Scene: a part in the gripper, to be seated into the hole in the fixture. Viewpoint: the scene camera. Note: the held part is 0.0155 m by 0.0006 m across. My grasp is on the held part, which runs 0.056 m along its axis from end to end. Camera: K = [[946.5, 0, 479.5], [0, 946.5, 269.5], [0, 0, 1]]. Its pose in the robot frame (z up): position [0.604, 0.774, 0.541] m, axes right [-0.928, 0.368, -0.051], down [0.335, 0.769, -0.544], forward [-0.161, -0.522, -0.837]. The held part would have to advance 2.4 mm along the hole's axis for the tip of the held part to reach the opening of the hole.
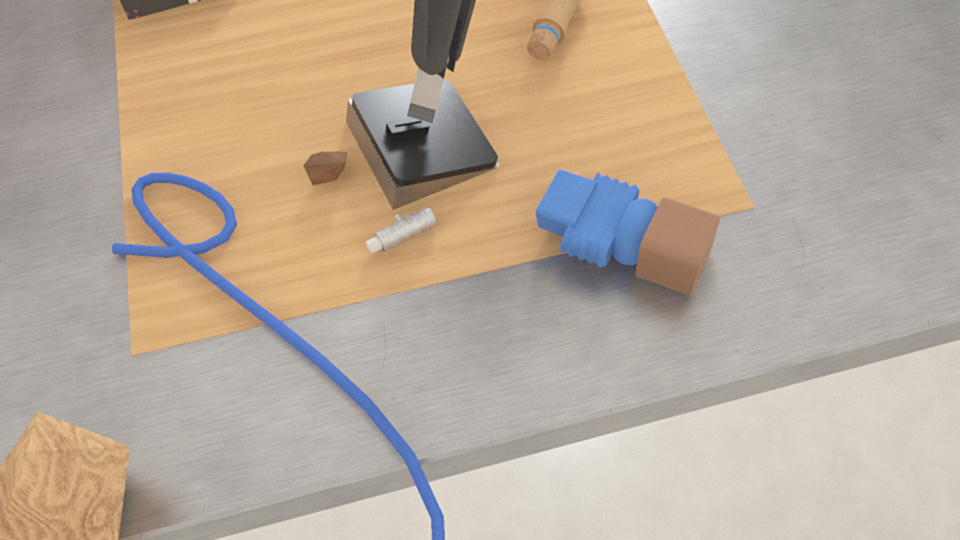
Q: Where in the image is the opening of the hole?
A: (408, 123)
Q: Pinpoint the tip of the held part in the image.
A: (419, 119)
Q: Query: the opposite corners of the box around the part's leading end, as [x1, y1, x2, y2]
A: [407, 115, 432, 123]
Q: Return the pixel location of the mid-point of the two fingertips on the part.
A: (433, 65)
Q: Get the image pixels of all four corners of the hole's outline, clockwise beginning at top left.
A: (394, 125), (420, 120), (421, 122), (395, 127)
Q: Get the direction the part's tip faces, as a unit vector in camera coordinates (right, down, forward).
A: [-0.24, 0.66, 0.71]
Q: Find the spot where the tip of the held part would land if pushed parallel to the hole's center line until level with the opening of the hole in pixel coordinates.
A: (419, 122)
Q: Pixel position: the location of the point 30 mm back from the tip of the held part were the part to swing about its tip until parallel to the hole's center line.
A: (427, 79)
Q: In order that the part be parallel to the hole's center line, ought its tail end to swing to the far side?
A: no
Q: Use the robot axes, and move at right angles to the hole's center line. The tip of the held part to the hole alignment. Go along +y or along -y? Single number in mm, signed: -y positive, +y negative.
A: 0.0
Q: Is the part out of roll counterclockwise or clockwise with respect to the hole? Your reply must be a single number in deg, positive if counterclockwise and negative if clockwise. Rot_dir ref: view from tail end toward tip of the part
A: -35
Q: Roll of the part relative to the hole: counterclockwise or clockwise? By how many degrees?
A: clockwise, 35 deg
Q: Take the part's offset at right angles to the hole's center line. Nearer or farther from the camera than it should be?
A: farther
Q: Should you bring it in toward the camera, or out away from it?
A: In toward the camera
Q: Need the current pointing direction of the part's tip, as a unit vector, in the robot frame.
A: [0.33, 0.05, -0.94]
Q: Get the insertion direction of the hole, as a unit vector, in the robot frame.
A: [0.27, 0.02, -0.96]
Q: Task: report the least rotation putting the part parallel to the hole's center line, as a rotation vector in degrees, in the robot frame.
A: [-2, 4, -1]
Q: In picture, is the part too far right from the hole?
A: Yes
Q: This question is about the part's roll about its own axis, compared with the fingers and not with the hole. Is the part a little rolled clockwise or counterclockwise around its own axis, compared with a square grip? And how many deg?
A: counterclockwise, 30 deg
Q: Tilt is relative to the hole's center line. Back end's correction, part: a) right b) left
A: b
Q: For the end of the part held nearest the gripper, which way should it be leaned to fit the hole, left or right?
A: left
